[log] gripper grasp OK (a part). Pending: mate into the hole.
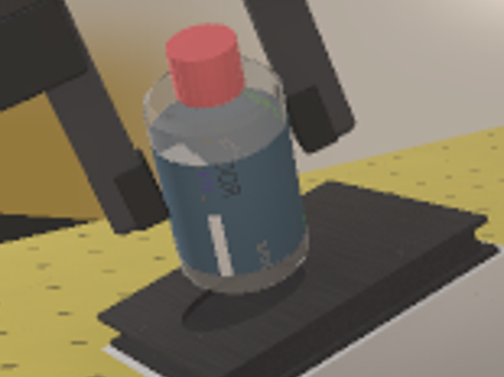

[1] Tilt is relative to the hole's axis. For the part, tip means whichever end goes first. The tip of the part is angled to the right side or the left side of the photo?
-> It is angled to the left side.
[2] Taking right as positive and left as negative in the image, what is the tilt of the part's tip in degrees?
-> -10°
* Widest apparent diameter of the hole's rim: 136 px
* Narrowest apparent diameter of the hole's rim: 46 px
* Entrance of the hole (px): [243, 295]
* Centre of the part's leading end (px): [245, 257]
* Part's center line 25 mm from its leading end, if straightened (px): [204, 167]
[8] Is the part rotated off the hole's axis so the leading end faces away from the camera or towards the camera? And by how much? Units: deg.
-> 19° away
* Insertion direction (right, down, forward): [0.39, 0.84, 0.39]
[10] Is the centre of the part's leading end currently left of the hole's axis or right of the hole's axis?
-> Right
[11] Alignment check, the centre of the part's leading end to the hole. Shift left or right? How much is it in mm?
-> 4.4 mm left
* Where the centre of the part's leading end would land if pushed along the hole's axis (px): [258, 285]
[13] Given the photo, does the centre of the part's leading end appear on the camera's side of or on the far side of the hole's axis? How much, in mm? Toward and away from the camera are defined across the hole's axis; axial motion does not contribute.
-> Unclear from this view: probably between 1.0 mm to the far side and 12.0 mm to the far side. A closer look or another angle would help.
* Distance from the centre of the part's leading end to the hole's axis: 5.1 mm
